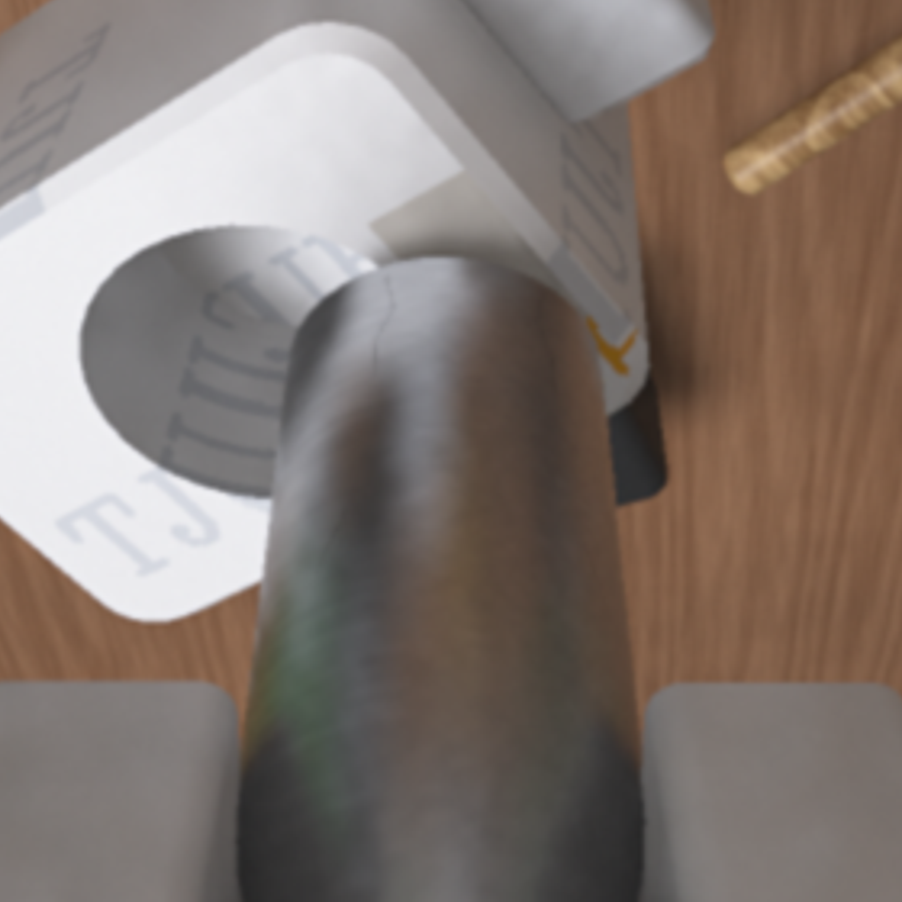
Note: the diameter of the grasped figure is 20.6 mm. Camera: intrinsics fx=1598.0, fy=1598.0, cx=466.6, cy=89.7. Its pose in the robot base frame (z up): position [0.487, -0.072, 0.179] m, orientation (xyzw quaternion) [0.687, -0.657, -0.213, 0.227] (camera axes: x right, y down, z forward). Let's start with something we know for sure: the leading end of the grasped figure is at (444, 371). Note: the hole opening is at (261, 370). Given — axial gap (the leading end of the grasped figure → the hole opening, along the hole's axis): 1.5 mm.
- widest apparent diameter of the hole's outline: 367 px
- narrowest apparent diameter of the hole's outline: 270 px
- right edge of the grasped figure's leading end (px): (590, 386)
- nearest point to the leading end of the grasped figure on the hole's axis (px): (258, 386)
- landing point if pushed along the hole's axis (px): (445, 355)
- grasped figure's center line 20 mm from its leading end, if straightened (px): (424, 619)

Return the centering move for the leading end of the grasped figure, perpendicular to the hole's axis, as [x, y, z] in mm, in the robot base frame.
[-2.4, 12.3, -0.5]

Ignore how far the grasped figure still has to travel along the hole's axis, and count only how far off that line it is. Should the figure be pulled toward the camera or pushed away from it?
pushed

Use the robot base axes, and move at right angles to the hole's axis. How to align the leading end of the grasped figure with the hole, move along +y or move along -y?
+y

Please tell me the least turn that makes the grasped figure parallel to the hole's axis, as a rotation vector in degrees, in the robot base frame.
[-3, 2, 0]

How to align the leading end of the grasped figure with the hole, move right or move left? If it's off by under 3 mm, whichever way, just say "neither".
left

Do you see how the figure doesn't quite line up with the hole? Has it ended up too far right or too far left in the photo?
It's ended up too far right.

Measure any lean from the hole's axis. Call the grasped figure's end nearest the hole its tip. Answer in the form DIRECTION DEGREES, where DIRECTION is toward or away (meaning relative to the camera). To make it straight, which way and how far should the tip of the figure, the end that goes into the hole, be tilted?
away 2

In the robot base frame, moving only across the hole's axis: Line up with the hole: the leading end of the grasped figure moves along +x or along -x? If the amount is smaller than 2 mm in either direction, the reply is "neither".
-x
